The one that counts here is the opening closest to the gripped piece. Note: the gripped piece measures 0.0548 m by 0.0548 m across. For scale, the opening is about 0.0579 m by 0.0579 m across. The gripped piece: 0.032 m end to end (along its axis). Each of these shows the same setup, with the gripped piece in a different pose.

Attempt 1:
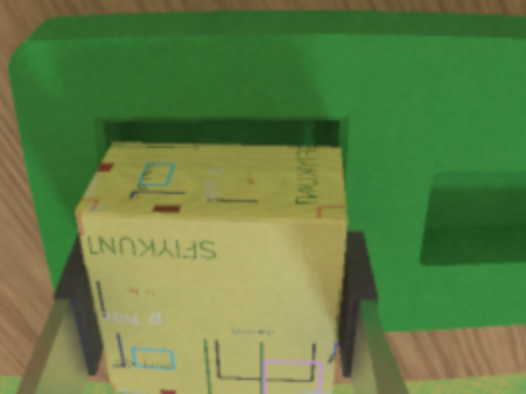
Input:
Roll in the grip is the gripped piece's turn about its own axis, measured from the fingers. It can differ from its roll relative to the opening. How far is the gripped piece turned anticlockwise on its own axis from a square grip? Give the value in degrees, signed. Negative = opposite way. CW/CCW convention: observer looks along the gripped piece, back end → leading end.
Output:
0

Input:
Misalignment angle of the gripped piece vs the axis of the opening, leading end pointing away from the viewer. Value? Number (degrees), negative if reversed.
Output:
0

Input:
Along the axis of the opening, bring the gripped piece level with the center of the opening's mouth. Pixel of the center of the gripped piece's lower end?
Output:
[228, 231]

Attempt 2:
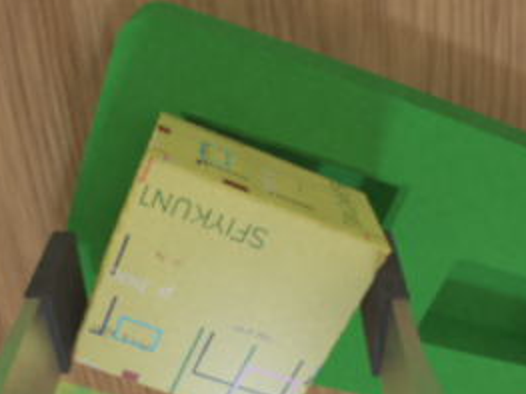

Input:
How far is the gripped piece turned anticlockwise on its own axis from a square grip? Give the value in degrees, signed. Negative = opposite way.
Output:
-25

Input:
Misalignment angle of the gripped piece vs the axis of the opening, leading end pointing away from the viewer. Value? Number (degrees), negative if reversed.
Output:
+3

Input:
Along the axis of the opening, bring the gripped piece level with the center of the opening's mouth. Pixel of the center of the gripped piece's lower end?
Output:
[223, 240]

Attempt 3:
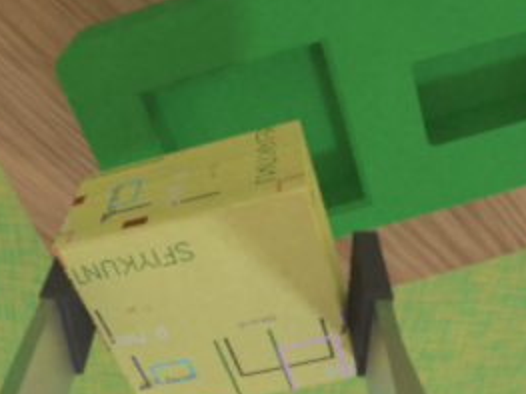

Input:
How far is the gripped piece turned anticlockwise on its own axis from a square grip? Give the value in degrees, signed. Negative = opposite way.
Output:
+16

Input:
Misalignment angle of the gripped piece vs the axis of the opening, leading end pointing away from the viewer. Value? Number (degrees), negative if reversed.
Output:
+1

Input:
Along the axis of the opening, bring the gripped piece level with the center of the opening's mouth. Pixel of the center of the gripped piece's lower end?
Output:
[229, 155]

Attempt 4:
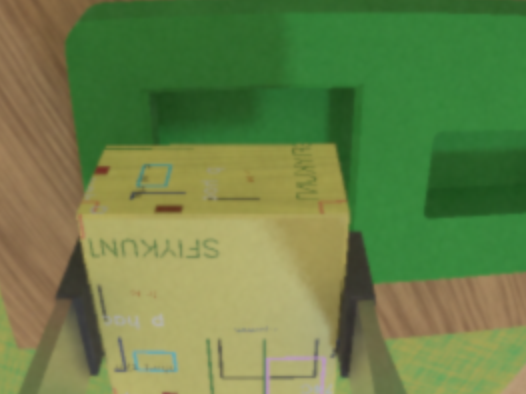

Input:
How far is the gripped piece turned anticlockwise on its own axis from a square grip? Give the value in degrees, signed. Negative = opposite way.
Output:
0

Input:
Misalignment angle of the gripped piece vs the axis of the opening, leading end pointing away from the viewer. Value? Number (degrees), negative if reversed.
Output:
0

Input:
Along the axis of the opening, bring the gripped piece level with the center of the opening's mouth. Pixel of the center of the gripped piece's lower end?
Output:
[223, 184]

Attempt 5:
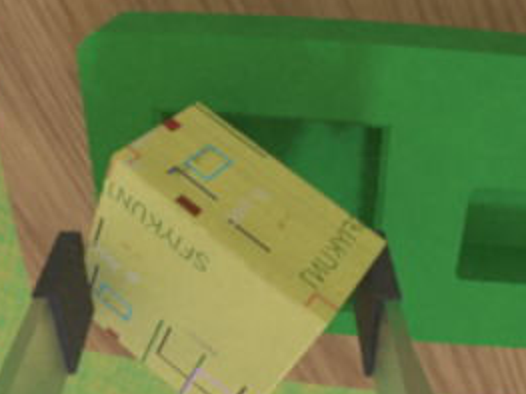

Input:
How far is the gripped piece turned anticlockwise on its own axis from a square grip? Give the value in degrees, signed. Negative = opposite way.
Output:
-25

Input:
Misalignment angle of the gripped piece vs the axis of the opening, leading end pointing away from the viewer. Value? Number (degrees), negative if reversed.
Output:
-6

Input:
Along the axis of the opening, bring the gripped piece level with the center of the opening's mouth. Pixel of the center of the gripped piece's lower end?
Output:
[259, 213]

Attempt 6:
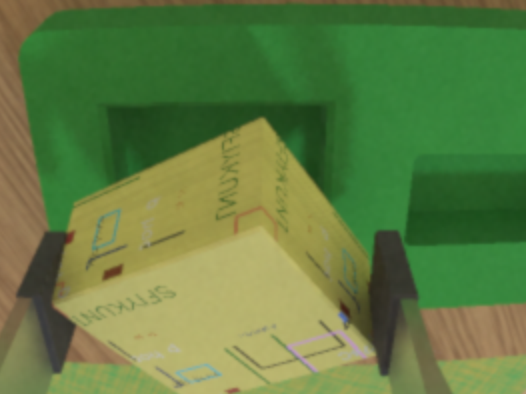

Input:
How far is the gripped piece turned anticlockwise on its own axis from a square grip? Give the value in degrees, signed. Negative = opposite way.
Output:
+30

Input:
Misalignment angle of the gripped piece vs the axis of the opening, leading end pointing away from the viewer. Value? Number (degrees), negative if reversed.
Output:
-15

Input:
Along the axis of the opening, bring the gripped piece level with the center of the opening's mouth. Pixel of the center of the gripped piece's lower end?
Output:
[228, 196]

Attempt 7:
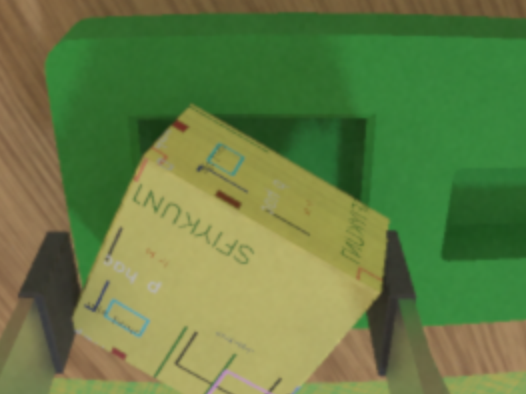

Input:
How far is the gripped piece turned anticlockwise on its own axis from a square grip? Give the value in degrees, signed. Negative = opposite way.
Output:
-28

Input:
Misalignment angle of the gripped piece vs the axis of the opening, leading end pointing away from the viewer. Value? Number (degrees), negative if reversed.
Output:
+2

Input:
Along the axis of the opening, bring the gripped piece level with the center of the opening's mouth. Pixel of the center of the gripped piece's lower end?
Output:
[242, 224]

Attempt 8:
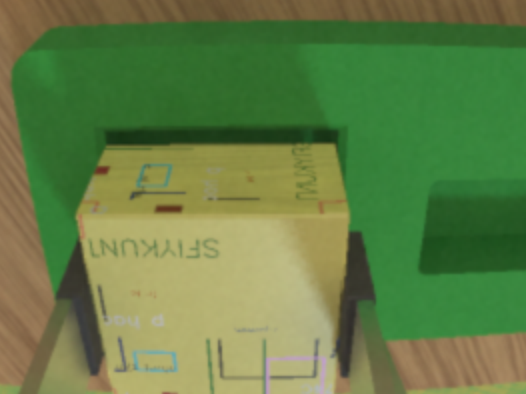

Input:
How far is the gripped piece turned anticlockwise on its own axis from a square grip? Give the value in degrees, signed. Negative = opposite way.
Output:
0

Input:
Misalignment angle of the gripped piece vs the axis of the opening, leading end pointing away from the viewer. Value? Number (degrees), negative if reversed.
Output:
0

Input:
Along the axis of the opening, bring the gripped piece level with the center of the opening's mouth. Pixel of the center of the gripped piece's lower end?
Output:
[224, 232]
